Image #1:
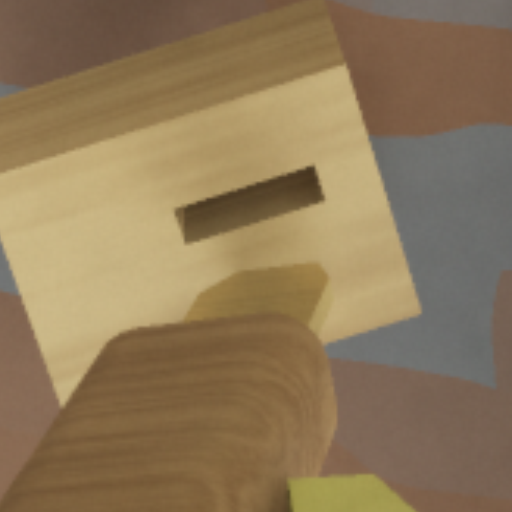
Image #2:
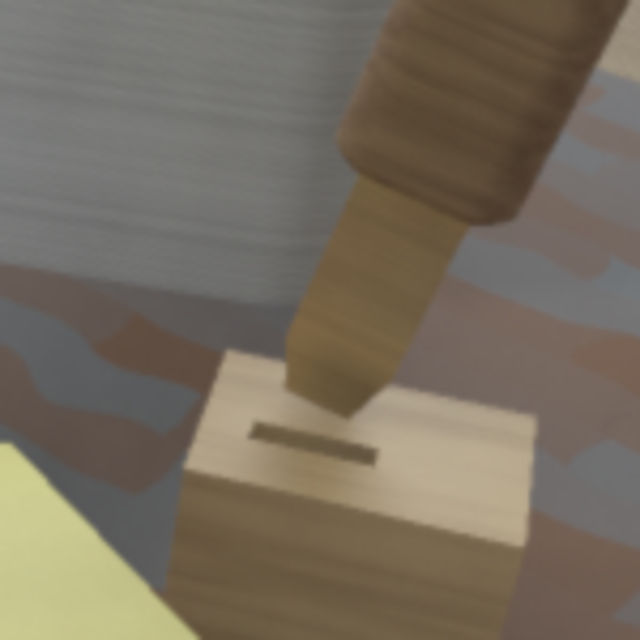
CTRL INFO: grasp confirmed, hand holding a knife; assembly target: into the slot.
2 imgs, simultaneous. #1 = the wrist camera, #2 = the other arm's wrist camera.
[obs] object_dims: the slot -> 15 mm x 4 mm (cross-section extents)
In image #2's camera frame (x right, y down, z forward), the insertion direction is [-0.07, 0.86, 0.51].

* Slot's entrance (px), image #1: (249, 205)
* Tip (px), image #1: (278, 272)
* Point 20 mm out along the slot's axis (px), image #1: (258, 267)
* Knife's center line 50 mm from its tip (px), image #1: (182, 458)
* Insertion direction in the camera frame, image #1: [-0.04, -0.32, 0.95]
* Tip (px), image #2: (317, 402)
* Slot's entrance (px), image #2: (313, 443)
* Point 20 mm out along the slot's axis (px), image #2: (342, 298)
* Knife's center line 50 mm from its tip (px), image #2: (483, 54)
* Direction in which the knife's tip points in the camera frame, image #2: [-0.25, 0.76, 0.60]
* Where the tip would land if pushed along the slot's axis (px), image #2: (316, 409)
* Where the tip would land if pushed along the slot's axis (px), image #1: (278, 268)
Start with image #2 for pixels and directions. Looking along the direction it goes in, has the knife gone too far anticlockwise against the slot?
No
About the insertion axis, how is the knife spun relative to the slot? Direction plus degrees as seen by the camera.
CW 7°
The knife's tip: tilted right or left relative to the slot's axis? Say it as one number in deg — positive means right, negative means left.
-11
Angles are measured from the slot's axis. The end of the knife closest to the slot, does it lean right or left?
It leans left.
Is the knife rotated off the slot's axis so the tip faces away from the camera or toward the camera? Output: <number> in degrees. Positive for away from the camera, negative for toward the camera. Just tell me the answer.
4
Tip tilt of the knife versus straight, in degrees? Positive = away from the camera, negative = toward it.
+4°
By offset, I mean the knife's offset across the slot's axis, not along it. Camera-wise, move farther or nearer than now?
Nearer
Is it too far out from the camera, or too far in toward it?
Too far out from the camera, 7 mm.
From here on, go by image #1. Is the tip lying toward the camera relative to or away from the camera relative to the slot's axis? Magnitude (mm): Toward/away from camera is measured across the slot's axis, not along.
Away, 7 mm
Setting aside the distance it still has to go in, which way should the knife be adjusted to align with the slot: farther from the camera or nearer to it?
Nearer
